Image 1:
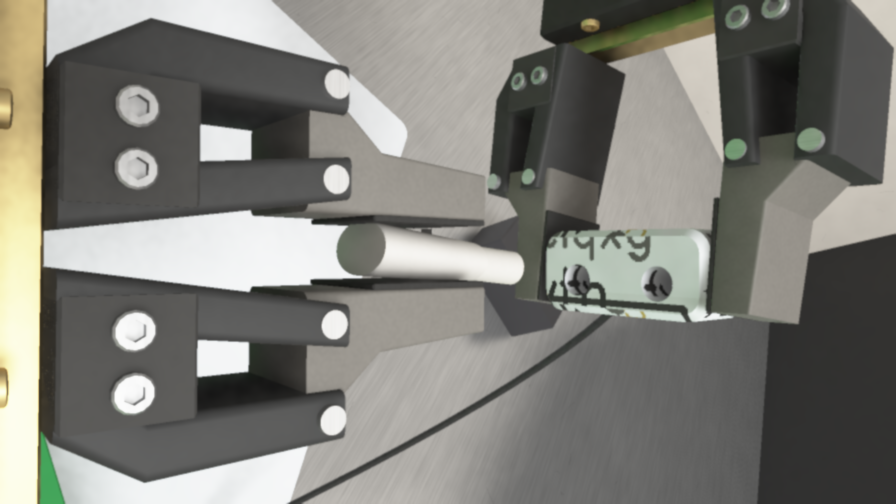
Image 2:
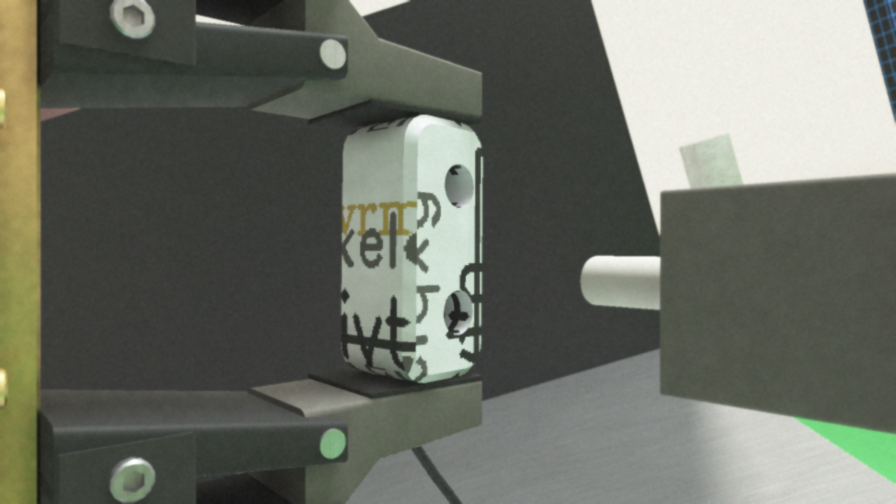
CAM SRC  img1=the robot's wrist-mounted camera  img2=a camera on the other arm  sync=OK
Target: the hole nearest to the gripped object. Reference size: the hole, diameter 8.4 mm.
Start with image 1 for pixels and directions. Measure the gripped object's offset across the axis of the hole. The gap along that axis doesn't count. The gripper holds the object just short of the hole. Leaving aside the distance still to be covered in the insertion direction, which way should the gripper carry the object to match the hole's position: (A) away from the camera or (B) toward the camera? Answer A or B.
A
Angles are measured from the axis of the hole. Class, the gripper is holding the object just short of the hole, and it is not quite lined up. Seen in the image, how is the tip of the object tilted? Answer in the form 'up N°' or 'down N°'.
down 6°
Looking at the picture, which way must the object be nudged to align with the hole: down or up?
Down
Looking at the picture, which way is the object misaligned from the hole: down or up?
Up
